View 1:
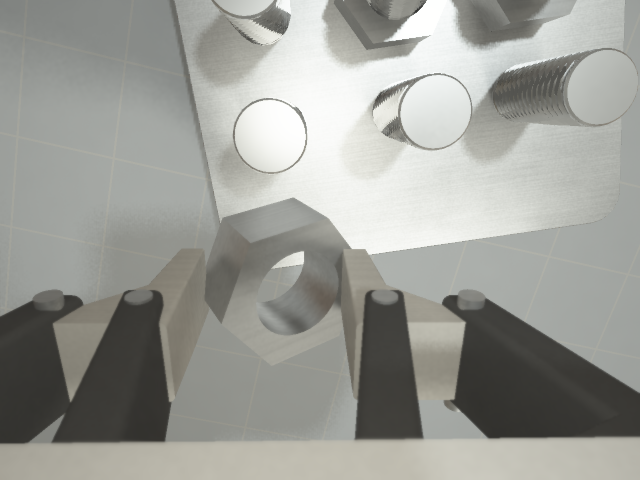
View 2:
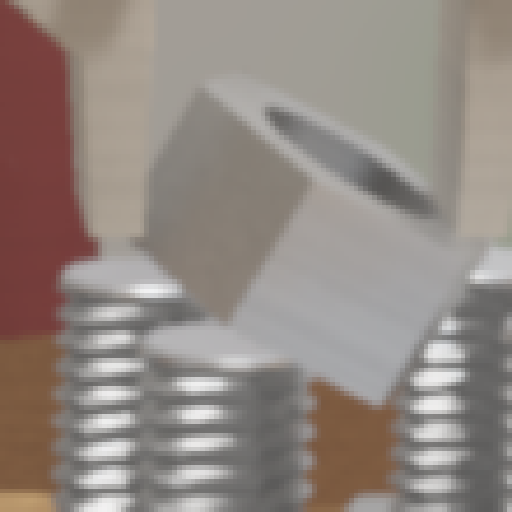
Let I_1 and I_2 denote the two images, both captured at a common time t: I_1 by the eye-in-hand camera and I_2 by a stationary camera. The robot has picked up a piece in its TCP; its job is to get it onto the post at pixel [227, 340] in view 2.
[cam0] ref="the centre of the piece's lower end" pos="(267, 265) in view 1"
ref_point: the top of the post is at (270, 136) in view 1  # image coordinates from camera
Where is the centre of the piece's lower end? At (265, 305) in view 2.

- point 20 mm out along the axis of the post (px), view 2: (232, 158)
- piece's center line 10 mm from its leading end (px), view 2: (315, 221)
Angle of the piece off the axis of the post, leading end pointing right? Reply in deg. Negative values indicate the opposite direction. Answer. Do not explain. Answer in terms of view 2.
-29
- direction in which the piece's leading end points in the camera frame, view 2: [-0.52, 0.86, -0.01]
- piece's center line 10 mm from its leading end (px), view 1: (285, 281)
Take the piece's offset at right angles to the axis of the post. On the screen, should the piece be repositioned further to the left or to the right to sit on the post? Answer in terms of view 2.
It should be repositioned further to the left.
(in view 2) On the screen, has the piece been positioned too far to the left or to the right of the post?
It has been positioned too far to the right.
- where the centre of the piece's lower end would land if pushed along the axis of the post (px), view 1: (270, 253)
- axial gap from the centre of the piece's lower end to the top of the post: 10 mm
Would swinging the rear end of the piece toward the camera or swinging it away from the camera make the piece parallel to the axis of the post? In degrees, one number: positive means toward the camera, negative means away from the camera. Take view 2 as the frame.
-3
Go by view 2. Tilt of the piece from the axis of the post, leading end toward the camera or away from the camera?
away
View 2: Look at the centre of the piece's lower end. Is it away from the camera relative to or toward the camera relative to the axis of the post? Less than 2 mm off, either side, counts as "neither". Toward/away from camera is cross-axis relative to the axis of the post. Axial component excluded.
toward
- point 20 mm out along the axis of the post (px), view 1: (263, 142)
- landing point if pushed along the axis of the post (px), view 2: (261, 406)
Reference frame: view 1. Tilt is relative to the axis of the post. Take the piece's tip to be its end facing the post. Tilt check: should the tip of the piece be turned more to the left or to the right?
right
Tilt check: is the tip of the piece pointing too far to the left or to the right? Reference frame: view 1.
left
